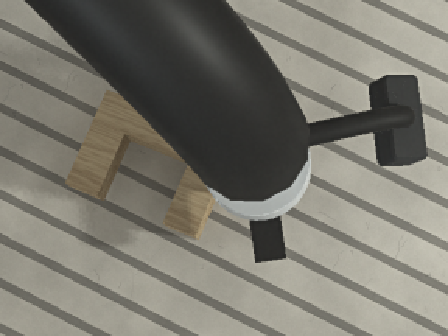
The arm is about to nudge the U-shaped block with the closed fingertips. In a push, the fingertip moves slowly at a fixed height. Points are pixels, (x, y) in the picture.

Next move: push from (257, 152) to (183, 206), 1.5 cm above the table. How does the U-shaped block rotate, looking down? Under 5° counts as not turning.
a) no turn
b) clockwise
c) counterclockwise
b
